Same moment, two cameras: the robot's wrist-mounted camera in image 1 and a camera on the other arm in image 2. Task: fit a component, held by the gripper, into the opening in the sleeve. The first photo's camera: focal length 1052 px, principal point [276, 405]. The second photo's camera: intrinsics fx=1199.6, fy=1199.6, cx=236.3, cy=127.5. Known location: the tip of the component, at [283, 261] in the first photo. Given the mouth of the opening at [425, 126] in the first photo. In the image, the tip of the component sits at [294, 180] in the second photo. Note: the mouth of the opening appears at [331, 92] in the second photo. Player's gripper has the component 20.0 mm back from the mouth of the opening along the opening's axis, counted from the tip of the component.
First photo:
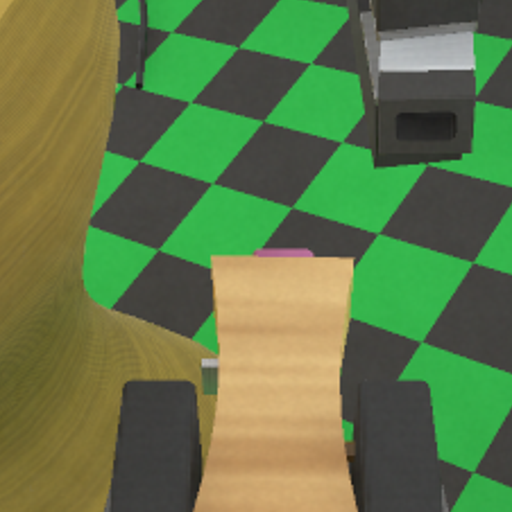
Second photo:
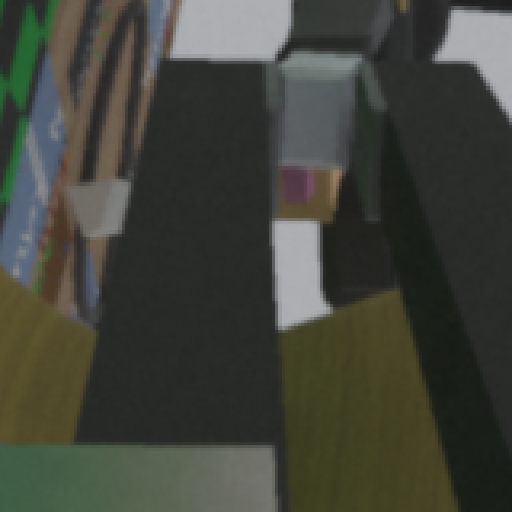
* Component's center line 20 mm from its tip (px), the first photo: [280, 366]
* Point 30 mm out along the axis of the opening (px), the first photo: [425, 270]
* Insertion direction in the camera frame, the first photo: [0.09, -0.76, 0.65]
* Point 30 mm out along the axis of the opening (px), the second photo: [350, 66]
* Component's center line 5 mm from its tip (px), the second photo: [299, 172]
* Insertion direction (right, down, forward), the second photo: [-0.19, 0.18, -0.97]
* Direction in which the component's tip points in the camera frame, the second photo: [-0.21, 0.25, -0.94]
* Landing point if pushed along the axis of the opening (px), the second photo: [276, 209]
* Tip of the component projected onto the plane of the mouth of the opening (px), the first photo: [295, 171]
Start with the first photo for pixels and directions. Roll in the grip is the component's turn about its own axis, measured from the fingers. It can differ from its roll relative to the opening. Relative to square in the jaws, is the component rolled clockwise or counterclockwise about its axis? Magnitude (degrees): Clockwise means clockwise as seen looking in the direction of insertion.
0.0°
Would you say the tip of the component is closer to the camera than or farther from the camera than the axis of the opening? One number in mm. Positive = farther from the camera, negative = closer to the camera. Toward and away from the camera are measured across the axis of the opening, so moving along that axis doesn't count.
8.9
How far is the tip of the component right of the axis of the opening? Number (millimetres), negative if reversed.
-18.2
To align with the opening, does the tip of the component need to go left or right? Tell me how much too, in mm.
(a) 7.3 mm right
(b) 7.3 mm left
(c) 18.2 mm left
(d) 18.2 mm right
d
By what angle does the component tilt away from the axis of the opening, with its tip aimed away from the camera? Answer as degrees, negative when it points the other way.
1.8
